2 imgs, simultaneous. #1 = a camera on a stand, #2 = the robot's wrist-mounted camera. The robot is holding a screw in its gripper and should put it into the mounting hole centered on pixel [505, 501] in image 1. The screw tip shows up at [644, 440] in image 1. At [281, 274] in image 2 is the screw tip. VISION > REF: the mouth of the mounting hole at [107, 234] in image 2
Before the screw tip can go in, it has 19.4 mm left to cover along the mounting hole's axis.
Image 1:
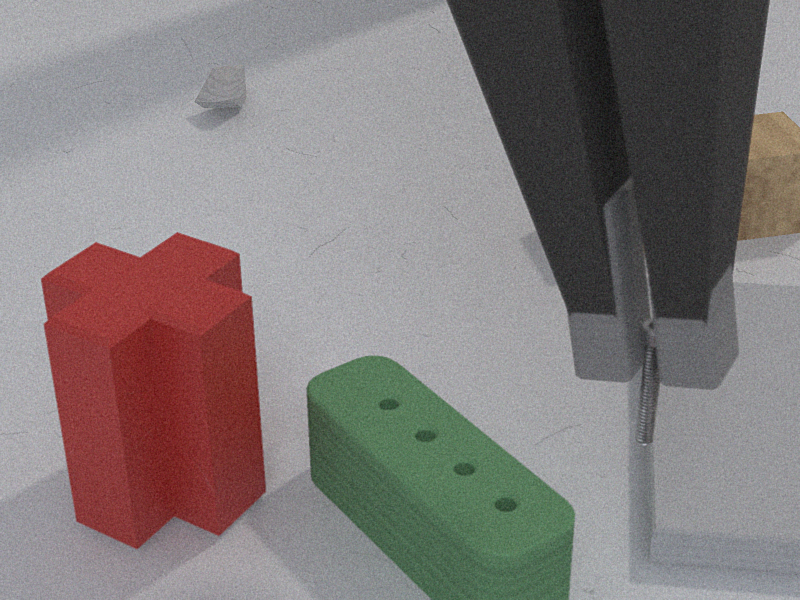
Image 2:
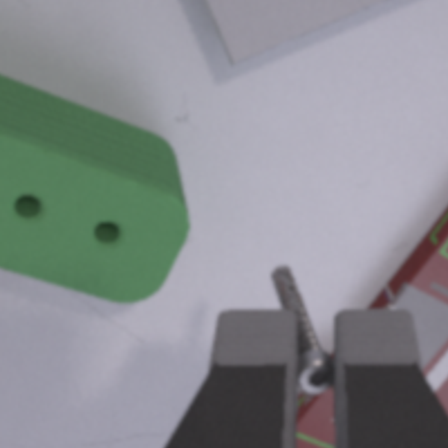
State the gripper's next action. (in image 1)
Move the screw 22.0 mm left and 4.8 mm away from the camera. Then push it straight in.
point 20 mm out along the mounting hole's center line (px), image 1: [509, 408]
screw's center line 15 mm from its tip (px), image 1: [652, 363]
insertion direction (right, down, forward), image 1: [0.01, 0.84, 0.54]
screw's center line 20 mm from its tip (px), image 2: [314, 368]
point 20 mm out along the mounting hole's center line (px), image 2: [111, 312]
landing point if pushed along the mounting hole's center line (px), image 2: [257, 204]
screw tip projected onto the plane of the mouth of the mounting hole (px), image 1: [634, 532]
